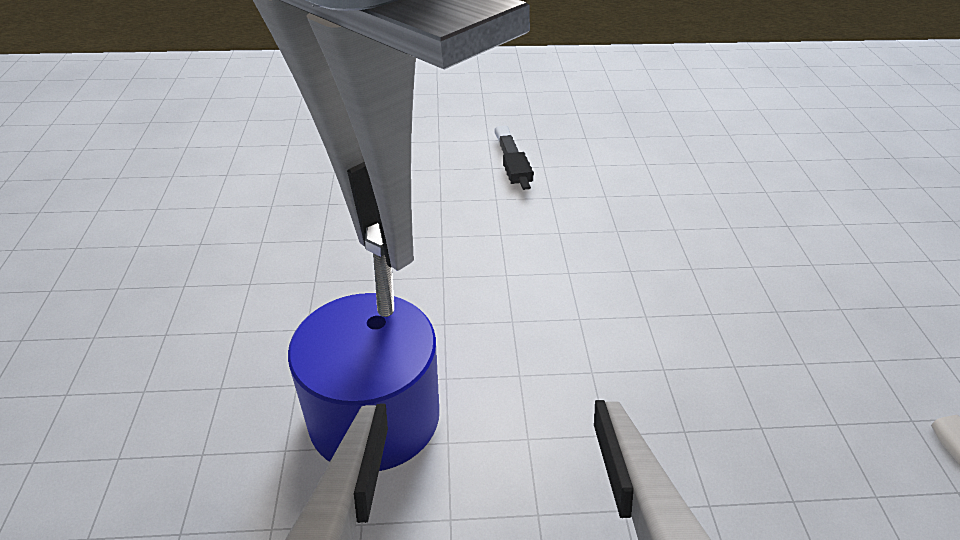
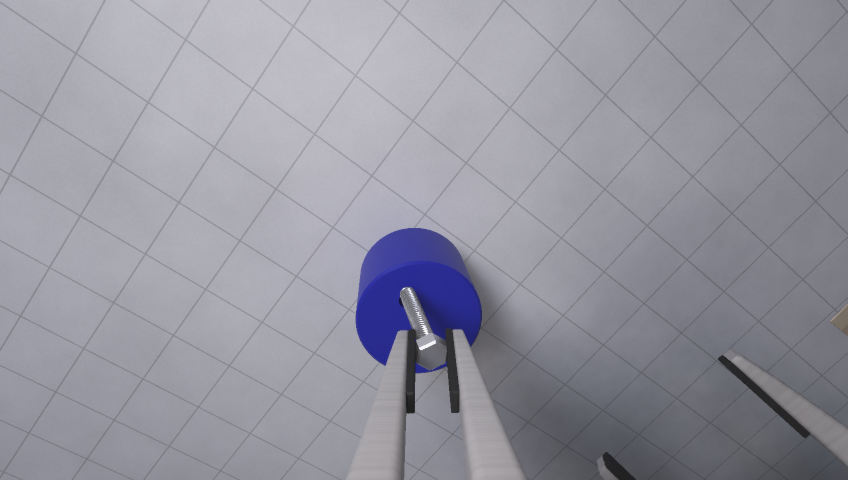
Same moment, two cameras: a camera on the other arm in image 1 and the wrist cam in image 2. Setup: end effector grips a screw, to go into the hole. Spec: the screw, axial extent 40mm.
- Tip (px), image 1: [385, 310]
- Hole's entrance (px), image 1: [376, 322]
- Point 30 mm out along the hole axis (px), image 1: [367, 259]
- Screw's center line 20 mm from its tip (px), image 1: [383, 275]
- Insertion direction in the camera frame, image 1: [-0.01, 0.73, 0.68]
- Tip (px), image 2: [407, 293]
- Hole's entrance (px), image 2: [407, 300]
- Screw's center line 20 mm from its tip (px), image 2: [418, 321]
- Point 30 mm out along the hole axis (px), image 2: [412, 342]
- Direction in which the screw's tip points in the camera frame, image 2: [-0.22, -0.36, 0.91]
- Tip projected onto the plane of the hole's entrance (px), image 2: [406, 290]
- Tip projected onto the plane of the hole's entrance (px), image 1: [386, 316]
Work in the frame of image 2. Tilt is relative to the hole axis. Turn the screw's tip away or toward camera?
away
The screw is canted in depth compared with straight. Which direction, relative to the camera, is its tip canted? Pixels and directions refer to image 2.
Toward the camera
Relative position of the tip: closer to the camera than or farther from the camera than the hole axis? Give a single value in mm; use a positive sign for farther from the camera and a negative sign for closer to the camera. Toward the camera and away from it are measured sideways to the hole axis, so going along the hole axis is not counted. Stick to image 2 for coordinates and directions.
-5
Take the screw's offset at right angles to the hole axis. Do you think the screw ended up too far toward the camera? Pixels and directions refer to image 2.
Yes
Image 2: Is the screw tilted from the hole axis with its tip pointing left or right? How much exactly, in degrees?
8° left
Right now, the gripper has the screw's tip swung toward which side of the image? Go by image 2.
Left
